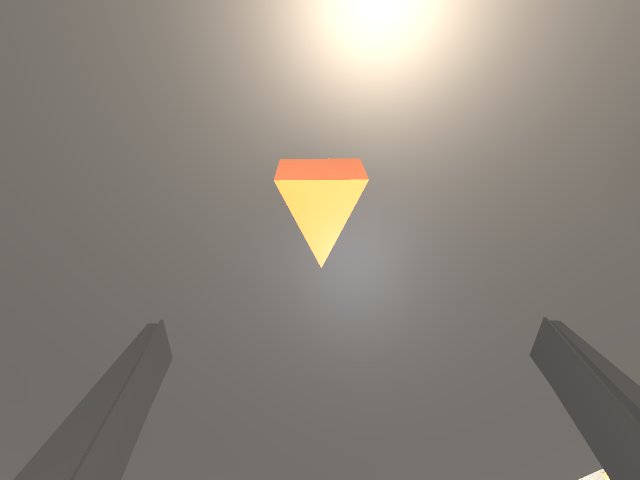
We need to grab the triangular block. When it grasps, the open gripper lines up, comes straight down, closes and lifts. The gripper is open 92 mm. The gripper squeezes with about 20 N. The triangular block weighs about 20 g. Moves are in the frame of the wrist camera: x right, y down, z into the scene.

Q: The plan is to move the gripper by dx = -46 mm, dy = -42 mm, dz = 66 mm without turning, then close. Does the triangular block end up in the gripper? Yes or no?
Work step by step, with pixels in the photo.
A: Open fingertips: (125, 199) and (339, 198)
Their height above the table: 18 mm
Way in: a finger hits the triangular block at (342, 223).
Answer: No
